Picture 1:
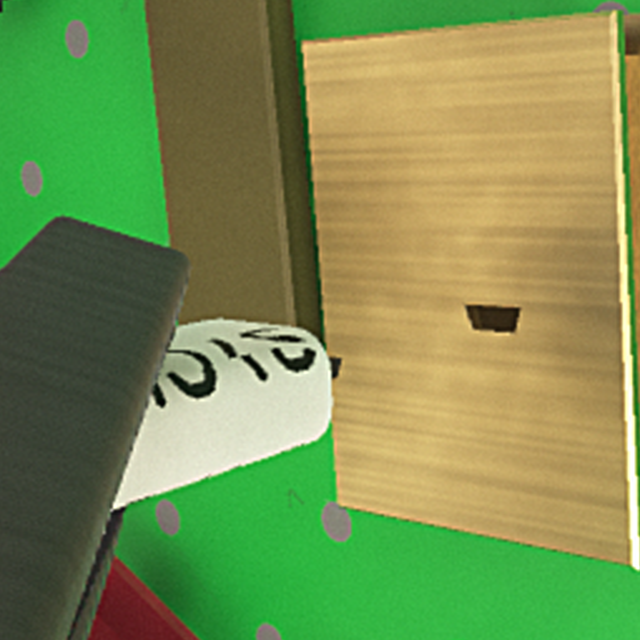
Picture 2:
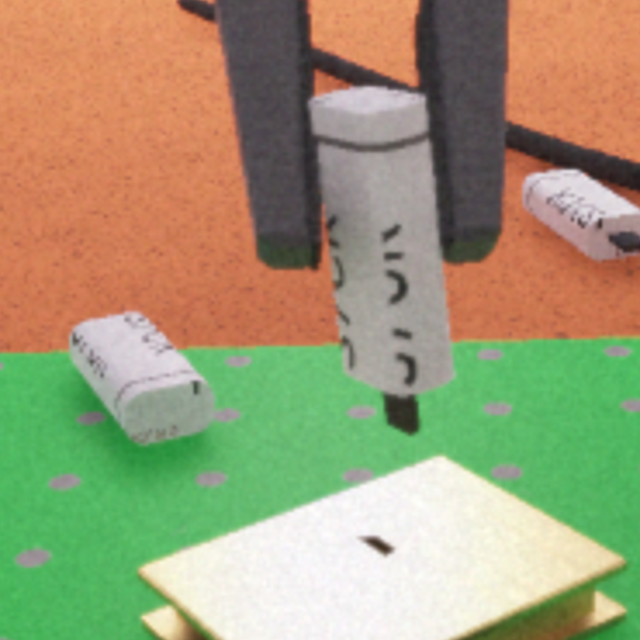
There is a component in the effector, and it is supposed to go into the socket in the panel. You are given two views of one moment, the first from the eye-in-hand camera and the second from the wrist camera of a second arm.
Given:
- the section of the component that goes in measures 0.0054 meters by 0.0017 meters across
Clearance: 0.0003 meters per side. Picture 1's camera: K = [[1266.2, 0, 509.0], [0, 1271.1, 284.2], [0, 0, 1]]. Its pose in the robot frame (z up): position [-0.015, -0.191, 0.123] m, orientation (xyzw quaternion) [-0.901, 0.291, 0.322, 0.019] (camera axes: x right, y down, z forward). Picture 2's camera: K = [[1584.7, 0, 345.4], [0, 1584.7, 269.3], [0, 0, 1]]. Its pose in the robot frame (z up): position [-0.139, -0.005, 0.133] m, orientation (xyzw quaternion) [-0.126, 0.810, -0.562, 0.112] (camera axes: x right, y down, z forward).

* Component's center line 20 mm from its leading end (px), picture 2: (385, 267)
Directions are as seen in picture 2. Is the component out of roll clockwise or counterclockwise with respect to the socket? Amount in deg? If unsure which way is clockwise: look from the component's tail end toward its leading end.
2° clockwise
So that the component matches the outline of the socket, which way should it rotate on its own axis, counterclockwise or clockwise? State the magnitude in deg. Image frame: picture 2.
2° counterclockwise
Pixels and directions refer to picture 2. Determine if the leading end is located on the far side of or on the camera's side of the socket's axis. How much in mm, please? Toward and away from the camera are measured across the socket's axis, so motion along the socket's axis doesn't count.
3.4 mm to the camera's side
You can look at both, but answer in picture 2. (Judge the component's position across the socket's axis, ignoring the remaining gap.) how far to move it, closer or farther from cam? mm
farther, 3.4 mm
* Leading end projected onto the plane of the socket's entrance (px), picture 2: (408, 557)
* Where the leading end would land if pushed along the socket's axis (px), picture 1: (451, 326)
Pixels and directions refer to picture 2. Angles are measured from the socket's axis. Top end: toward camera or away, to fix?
toward
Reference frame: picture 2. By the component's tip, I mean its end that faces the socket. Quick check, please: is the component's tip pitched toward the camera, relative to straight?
Yes
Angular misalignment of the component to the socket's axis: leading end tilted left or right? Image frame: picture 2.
Right
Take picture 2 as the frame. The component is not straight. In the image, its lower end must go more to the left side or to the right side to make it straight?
left
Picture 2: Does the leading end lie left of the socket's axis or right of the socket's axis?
Right
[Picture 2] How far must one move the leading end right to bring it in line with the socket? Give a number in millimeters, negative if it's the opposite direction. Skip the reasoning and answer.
-3.6
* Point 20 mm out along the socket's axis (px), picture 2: (373, 397)
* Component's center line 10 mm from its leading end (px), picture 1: (232, 387)
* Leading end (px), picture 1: (318, 364)
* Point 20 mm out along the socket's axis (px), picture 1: (338, 364)
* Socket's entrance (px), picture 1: (492, 319)
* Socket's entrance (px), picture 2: (378, 544)
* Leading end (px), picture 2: (404, 428)
